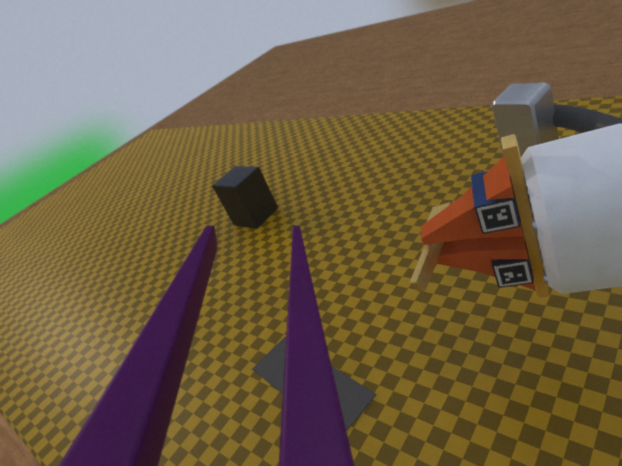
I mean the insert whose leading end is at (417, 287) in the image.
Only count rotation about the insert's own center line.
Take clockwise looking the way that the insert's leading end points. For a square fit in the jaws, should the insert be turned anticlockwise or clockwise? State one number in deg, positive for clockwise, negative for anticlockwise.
-17
